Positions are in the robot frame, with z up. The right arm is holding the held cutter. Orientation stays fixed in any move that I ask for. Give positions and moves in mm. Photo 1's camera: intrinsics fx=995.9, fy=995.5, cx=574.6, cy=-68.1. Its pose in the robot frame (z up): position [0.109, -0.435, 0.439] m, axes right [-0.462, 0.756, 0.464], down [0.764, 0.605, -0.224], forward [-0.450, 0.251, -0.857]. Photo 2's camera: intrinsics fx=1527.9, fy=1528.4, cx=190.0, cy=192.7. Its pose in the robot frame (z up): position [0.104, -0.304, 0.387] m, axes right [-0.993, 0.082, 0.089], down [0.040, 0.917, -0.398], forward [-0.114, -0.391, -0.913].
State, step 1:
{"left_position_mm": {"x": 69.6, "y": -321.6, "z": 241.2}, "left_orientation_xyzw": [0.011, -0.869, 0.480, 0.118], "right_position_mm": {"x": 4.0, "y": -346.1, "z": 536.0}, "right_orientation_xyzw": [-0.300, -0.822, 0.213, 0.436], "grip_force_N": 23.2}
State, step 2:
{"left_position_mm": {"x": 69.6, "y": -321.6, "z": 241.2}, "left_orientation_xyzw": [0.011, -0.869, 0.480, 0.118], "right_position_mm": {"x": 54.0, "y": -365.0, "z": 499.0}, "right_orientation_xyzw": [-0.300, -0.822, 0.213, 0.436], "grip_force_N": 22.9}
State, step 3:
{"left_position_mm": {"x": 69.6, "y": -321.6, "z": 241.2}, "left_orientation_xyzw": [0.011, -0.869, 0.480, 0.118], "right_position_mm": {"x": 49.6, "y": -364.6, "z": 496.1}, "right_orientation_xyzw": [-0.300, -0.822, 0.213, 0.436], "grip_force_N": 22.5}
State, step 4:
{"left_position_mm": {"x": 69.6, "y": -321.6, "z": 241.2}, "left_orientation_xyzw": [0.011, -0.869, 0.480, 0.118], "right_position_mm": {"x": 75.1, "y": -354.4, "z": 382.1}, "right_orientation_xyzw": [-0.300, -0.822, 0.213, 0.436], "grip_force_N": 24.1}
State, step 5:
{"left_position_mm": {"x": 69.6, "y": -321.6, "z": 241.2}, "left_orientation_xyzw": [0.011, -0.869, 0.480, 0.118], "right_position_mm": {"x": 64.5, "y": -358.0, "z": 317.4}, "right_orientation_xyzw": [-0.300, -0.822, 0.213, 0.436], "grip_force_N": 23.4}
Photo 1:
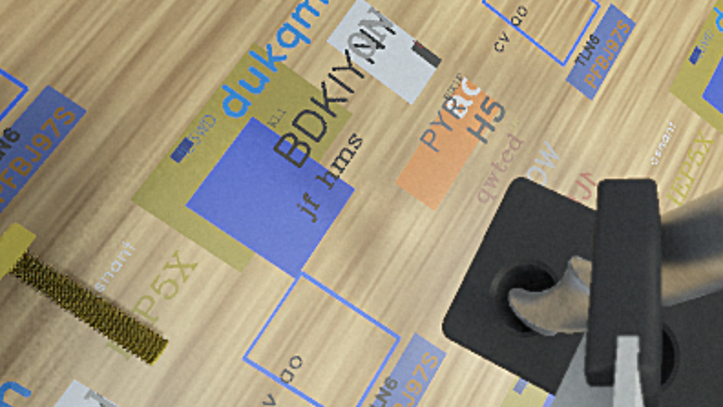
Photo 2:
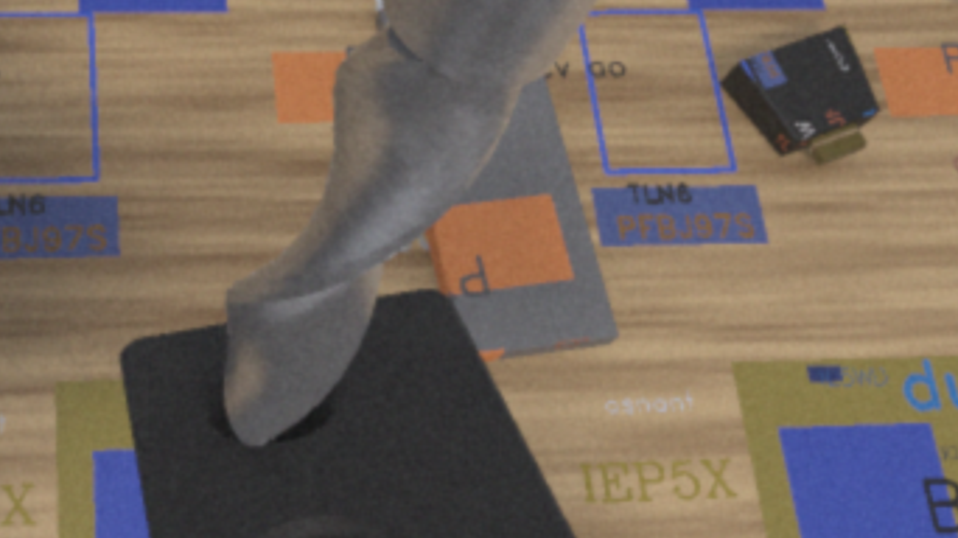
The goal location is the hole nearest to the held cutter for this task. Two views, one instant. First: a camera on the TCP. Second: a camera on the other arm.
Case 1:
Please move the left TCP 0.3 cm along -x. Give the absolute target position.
{"x": 66.6, "y": -321.6, "z": 241.2}
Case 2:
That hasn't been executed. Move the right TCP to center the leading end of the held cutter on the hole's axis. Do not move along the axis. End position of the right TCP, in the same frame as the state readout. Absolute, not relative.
{"x": 62.7, "y": -361.1, "z": 315.3}
